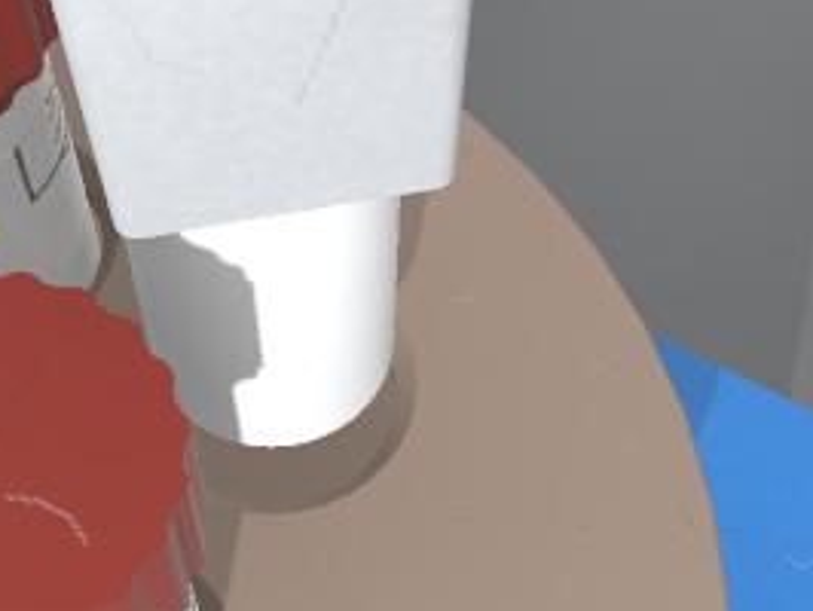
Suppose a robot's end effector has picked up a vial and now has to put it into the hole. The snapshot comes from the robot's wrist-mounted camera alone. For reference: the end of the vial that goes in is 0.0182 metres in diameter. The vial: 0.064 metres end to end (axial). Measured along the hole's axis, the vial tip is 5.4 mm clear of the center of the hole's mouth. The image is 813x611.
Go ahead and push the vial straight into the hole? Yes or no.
Yes. It's lined up and straight, so push it straight in.
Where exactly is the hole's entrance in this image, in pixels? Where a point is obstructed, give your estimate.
(273, 383)
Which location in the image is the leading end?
(272, 343)
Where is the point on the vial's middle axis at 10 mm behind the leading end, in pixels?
(266, 269)
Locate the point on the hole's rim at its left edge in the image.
(151, 395)
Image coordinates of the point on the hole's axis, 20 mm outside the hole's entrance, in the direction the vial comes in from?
(257, 236)
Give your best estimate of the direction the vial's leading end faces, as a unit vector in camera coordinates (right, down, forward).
[-0.01, 0.30, 0.95]
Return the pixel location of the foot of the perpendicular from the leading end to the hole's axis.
(269, 347)
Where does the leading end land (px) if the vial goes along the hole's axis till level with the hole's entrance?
(276, 378)
